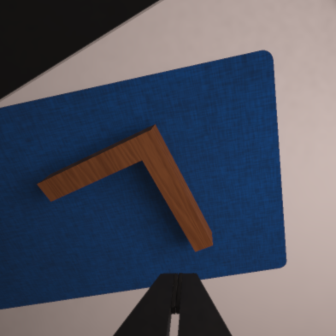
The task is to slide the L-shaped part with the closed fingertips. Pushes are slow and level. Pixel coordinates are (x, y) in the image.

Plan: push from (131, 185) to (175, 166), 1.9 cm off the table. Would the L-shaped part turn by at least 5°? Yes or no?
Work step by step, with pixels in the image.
In the image, it goes mostly right.
The center of mass is at (141, 181).
The push's line passes through the center of mass.
Pushing right, through the center of mass, slides it with almost no turn.
Answer: No
